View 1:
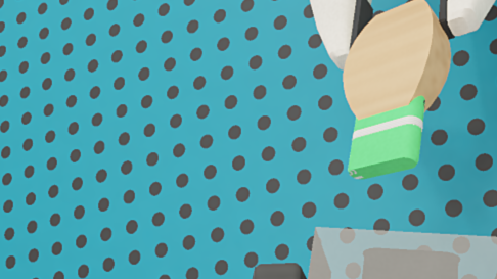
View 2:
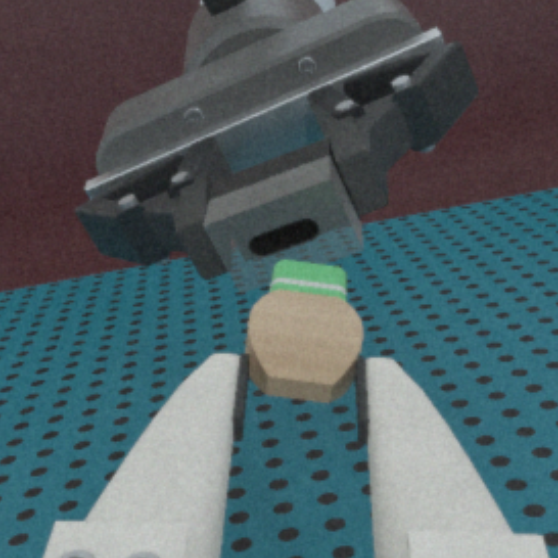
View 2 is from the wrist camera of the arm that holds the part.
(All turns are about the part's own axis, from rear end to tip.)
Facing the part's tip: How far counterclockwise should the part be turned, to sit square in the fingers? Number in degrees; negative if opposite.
-6
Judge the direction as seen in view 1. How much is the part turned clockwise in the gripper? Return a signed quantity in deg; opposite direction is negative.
-6
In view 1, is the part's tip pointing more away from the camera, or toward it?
Toward
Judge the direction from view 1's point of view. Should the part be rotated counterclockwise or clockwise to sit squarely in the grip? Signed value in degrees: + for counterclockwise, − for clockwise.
-6
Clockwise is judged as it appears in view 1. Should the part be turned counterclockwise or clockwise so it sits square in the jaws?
Clockwise
